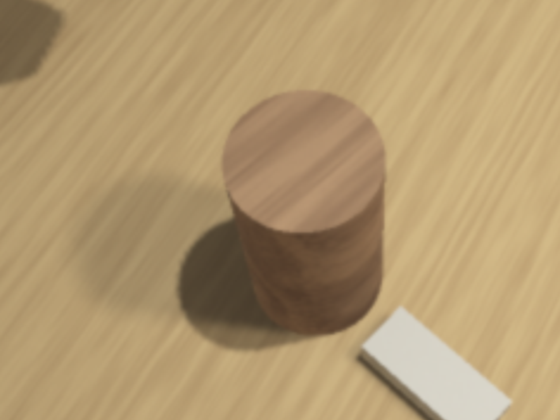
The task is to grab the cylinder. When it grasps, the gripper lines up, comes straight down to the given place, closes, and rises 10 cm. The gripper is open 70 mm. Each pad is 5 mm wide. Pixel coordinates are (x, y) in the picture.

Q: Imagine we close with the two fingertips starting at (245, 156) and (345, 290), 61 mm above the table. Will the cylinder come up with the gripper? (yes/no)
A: yes
